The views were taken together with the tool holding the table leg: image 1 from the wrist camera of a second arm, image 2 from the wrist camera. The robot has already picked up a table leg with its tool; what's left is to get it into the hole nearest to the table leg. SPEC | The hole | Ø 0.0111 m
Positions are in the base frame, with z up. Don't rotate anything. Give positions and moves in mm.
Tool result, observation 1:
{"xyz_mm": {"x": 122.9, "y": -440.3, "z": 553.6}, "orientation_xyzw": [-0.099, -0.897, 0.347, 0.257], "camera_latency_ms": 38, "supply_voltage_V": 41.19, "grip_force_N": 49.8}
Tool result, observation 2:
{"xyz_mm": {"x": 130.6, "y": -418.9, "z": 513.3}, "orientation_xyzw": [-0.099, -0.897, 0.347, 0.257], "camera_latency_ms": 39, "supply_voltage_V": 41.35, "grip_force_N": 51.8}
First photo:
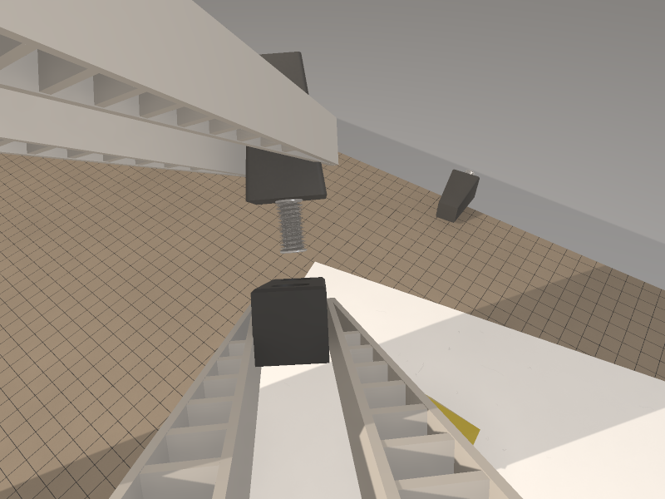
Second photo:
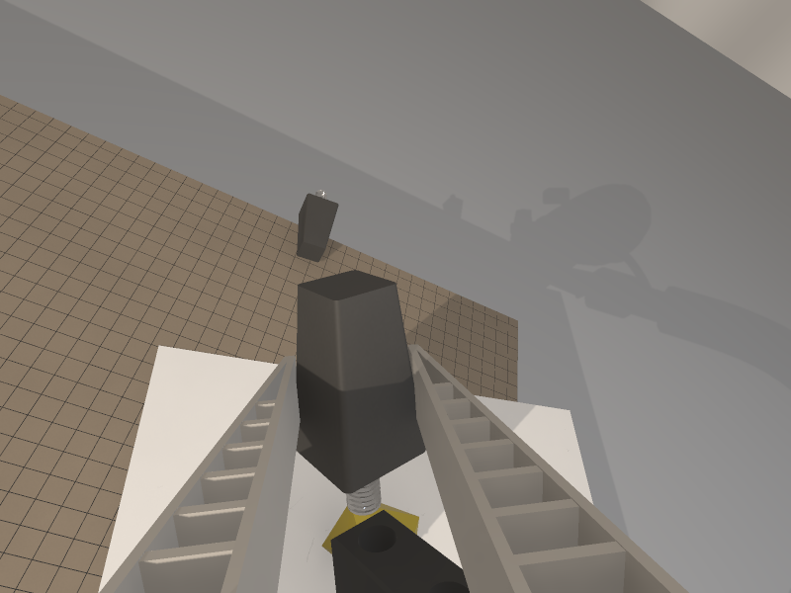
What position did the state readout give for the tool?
{"x": 130.6, "y": -418.9, "z": 513.3}

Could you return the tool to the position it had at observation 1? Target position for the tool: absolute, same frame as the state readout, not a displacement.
{"x": 122.9, "y": -440.3, "z": 553.6}
